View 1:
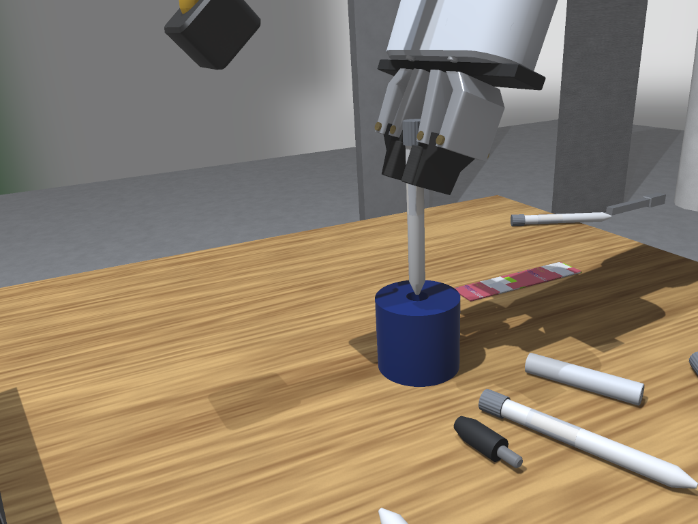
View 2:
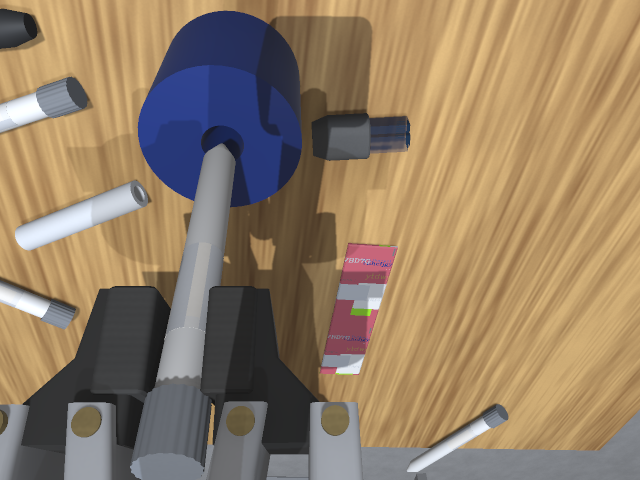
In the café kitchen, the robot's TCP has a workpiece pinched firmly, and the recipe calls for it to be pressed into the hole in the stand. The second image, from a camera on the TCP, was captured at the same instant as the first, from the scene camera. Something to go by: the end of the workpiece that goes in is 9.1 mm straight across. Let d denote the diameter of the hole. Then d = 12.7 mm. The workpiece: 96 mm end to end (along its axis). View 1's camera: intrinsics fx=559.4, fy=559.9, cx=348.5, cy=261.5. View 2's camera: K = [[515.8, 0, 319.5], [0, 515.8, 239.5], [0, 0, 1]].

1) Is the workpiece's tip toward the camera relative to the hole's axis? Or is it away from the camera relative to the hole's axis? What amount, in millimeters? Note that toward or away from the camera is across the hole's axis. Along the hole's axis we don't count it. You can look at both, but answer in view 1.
toward, 0.1 mm
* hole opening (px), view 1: (417, 296)
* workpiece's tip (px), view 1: (417, 294)
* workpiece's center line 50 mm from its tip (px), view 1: (415, 208)
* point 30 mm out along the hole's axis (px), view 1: (416, 246)
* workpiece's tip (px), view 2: (221, 146)
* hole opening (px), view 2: (222, 144)
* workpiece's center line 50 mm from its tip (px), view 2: (201, 265)
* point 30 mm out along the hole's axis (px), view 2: (211, 206)
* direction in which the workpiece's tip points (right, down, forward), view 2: [-0.05, -0.66, 0.75]
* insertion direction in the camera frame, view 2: [-0.05, -0.66, 0.75]
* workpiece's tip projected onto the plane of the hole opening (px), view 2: (222, 144)
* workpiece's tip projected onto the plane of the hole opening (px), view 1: (417, 296)
